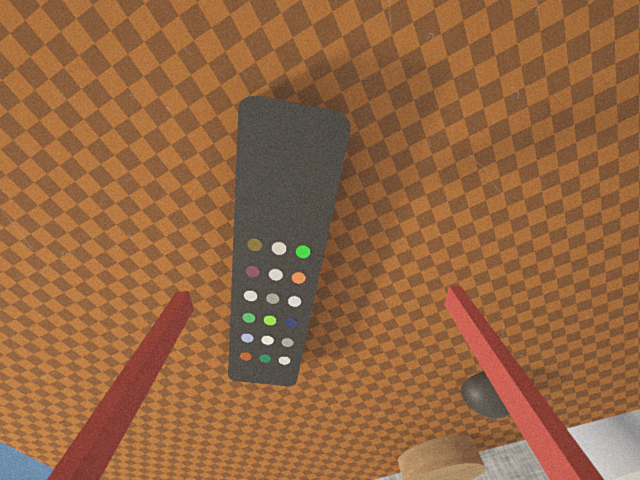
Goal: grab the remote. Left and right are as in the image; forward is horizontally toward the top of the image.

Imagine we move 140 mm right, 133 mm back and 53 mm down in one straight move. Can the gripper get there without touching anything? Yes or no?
No

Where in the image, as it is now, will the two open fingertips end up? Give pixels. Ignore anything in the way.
(427, 384) and (557, 381)

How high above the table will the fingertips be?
-6 mm

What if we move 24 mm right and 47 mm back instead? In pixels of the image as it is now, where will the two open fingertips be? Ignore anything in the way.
(261, 372) and (474, 368)

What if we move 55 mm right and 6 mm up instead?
(323, 307) and (586, 302)

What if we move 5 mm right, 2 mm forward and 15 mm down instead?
(214, 273) and (443, 269)

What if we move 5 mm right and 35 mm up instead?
(166, 371) and (507, 364)

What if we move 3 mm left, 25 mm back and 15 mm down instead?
(207, 318) and (417, 314)

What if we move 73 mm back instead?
(220, 405) and (417, 401)

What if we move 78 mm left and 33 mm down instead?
(66, 258) and (271, 254)

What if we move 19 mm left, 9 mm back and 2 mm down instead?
(154, 312) and (396, 308)
